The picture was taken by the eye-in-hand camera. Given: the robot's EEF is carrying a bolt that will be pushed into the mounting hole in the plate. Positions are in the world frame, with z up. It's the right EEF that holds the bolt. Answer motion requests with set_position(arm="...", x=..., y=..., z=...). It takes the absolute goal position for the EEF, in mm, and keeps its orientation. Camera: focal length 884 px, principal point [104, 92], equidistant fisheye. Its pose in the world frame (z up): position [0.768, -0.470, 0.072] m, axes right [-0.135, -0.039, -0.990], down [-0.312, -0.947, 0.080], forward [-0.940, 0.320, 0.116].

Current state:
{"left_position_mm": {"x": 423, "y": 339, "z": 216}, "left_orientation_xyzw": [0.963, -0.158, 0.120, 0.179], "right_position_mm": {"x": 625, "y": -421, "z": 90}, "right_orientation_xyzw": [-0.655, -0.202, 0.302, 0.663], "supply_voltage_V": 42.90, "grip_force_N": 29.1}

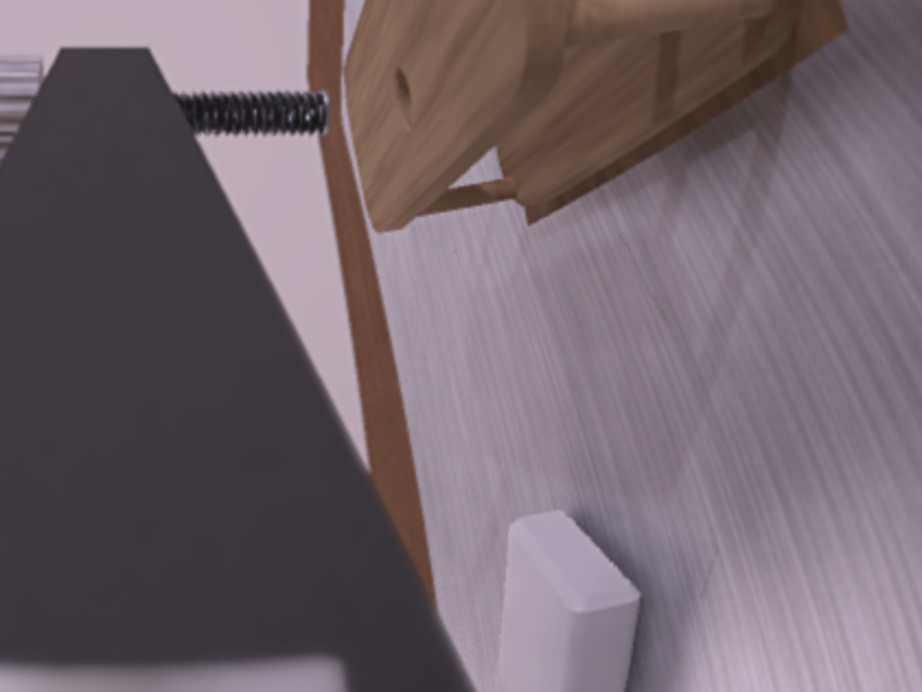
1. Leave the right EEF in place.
set_position(arm="right", x=625, y=-421, z=90)
